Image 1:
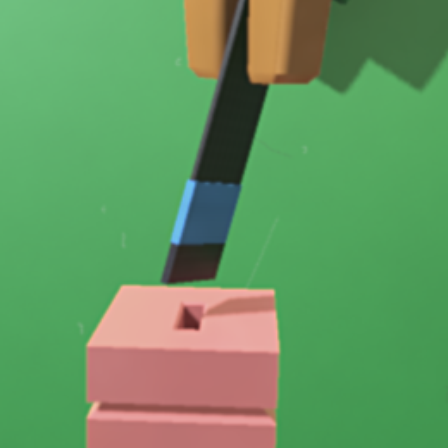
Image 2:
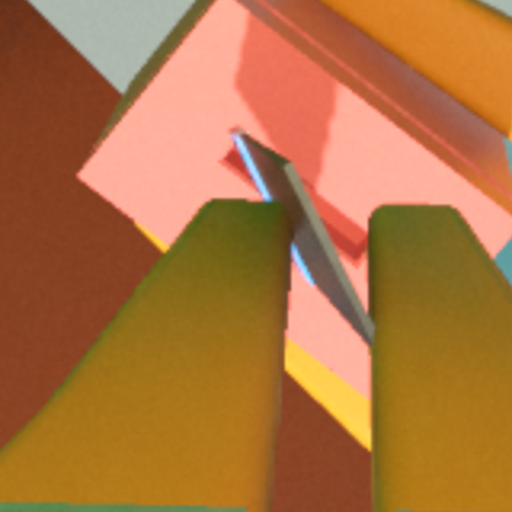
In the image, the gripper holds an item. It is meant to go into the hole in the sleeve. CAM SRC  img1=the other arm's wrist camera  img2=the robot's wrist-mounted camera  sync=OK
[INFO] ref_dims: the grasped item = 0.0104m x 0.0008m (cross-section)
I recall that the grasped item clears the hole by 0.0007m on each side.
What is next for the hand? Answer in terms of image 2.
Swing the item's tail end 6° left and 13° farther from the camera, pivoting on its leading end. Turn it 25° counterclockwise, as seen from its tail end. Shift the item 2.2 mm right and 0.6 mm farther from the camera. Then slide it straight in.
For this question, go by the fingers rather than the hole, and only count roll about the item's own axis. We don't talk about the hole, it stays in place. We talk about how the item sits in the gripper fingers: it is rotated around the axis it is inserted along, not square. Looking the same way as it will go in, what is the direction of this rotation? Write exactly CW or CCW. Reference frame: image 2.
CCW
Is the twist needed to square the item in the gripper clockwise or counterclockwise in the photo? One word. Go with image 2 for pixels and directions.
clockwise
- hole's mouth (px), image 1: [191, 315]
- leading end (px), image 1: [188, 280]
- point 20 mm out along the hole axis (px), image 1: [195, 105]
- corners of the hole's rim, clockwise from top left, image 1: [184, 301], [204, 302], [199, 329], [176, 329]
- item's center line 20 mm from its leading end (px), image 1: [244, 81]
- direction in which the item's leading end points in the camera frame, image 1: [-0.27, 0.94, 0.19]
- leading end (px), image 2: [267, 196]
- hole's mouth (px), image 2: [299, 199]
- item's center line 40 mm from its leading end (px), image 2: [333, 259]
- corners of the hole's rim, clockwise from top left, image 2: [241, 136], [375, 239], [356, 263], [222, 159]
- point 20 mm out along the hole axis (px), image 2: [283, 294]
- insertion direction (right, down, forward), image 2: [0.00, -0.10, 0.99]
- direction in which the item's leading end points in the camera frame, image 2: [-0.14, 0.10, 0.99]
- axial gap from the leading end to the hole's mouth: 2.9 mm
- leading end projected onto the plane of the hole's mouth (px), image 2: [269, 184]
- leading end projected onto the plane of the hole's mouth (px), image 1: [188, 309]
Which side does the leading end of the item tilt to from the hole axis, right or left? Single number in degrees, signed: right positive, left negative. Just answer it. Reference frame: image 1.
-14
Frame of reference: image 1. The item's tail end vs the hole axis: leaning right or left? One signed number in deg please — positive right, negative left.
+14
